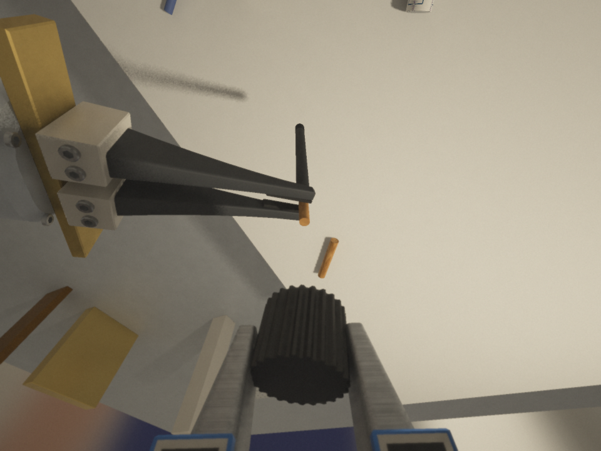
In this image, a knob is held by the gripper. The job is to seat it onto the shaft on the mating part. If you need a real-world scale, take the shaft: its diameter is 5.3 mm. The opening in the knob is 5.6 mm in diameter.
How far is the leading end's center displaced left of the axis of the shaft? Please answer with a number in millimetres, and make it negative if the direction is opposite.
1
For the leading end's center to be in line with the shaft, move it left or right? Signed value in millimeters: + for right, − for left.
1
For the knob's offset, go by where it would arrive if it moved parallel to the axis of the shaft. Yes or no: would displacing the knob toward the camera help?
Yes
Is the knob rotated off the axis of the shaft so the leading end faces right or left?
right
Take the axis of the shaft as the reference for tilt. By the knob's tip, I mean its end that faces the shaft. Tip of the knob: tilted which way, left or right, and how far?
6° to the right
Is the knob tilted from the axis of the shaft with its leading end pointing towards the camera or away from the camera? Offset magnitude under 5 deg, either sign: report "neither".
away
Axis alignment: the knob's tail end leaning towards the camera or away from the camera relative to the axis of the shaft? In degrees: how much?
7 deg towards
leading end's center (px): (305, 312)
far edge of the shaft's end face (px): (304, 226)
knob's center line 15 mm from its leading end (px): (301, 352)
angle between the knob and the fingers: 7 deg
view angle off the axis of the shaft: 39 deg
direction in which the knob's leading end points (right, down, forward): [0.10, -0.55, 0.83]
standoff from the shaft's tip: 45 mm
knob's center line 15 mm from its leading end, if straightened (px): (306, 355)
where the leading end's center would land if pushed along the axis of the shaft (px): (301, 230)
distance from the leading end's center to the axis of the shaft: 6 mm
